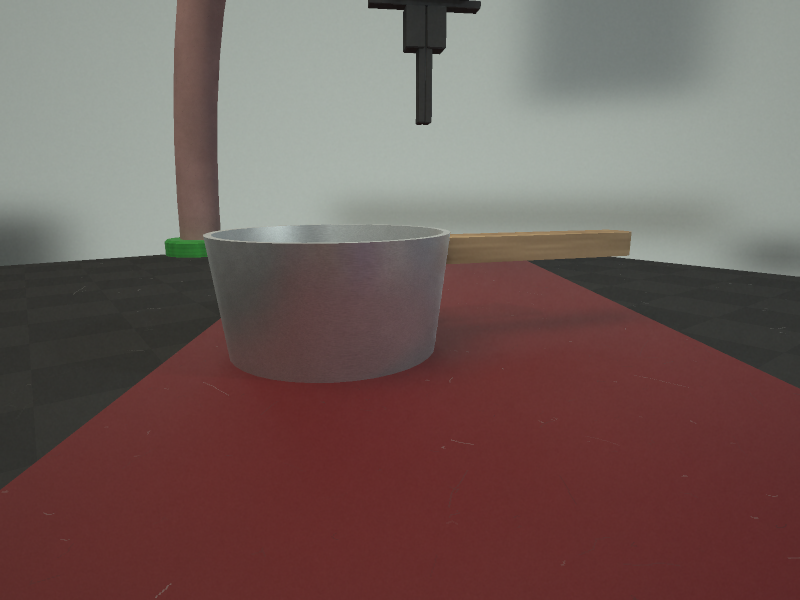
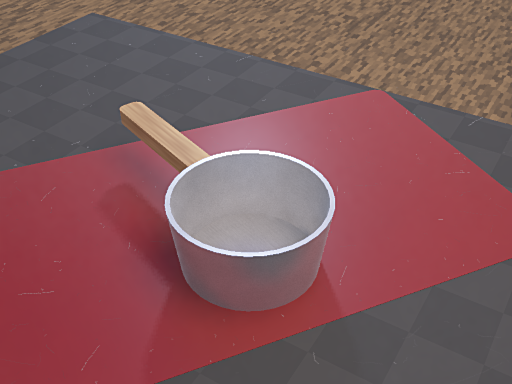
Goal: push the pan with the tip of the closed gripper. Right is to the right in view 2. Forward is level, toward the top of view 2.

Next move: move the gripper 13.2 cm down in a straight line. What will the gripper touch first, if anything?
Nothing
